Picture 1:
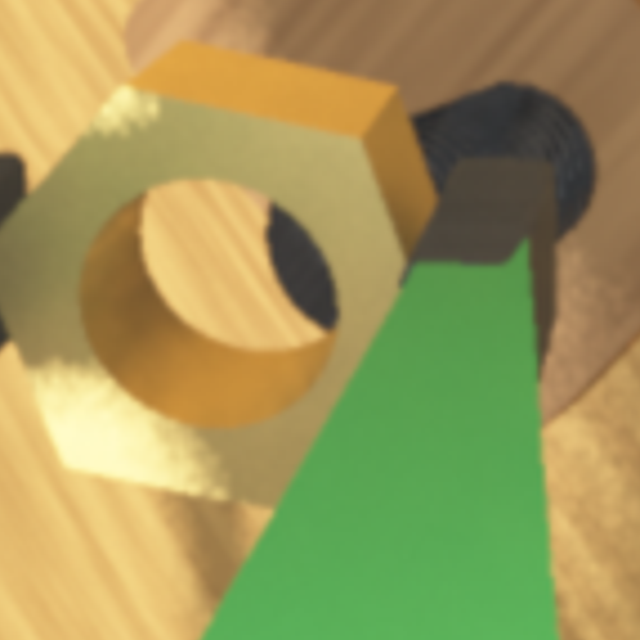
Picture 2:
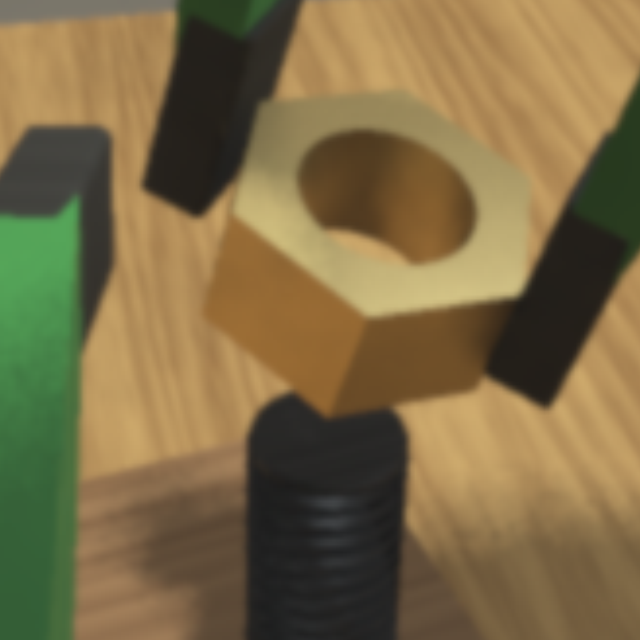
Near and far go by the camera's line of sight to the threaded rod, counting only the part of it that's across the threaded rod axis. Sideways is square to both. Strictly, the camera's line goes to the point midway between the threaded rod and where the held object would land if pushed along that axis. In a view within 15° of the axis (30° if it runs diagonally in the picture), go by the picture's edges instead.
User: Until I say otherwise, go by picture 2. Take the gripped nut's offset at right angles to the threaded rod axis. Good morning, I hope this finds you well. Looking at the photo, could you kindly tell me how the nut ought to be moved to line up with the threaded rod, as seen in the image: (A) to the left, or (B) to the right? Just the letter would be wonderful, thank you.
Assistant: A
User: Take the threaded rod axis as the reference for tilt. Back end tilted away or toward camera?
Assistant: toward
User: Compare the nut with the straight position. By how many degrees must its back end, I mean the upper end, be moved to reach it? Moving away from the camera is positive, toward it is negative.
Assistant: +11°
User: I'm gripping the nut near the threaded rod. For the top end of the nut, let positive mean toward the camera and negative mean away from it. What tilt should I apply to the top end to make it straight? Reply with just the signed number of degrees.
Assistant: -11
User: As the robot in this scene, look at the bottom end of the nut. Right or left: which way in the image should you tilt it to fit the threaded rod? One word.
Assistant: right
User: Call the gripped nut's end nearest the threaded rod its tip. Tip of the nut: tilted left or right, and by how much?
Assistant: Left by 13°
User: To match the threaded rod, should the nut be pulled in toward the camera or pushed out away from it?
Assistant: Pulled in
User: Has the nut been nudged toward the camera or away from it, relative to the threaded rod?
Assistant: Away from it
